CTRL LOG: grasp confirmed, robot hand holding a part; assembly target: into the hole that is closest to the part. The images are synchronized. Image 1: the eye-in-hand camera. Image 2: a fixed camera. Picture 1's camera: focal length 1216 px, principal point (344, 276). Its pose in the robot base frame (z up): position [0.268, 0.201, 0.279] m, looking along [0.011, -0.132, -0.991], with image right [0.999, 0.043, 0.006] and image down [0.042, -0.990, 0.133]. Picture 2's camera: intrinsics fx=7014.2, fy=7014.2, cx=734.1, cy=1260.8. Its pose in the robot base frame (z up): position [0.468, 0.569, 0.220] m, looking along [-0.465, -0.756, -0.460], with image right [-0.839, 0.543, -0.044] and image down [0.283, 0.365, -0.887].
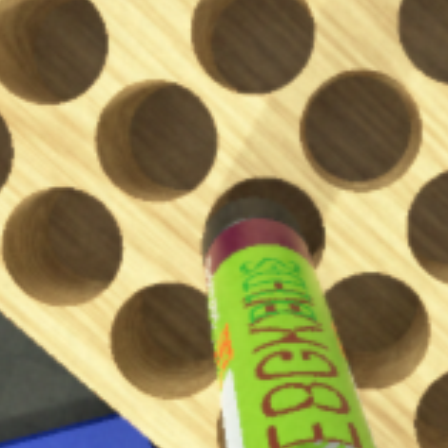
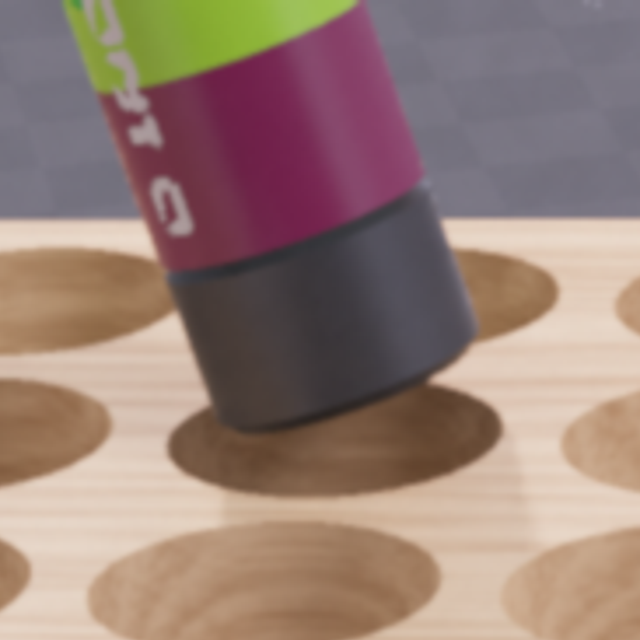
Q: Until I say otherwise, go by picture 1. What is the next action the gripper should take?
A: Swing the part's back end 9° left and 15° toward the top of the picture, pivoting on its leading end. Move the part 0.0022 m right. Then guide it straight in.

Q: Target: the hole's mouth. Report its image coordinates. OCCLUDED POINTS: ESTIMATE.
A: (264, 237)

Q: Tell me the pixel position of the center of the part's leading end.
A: (252, 243)

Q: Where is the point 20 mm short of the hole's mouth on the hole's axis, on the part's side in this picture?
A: (257, 249)

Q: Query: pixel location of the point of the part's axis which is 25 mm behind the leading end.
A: (264, 297)

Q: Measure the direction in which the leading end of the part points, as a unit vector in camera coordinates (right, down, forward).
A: [-0.16, -0.39, 0.91]

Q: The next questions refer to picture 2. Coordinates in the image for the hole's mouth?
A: (335, 436)

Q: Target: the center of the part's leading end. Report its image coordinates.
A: (352, 387)

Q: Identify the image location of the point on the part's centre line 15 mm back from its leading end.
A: (277, 177)

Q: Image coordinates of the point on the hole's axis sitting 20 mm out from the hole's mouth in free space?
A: (313, 151)

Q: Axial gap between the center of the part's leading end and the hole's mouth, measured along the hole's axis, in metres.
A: 0.0027 m

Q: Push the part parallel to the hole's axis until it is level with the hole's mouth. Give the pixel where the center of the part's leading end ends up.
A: (355, 425)

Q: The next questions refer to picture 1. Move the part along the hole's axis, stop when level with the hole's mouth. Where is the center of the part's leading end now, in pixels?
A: (253, 241)

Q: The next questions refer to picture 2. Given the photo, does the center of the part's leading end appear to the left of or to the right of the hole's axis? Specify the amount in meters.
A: 0.0014 m right

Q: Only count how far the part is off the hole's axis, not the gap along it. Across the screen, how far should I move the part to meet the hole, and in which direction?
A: 1.4 mm to the left

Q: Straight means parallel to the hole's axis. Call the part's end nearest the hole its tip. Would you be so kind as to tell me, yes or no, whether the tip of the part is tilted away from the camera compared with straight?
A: No

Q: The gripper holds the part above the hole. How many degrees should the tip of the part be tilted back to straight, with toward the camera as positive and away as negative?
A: -9°
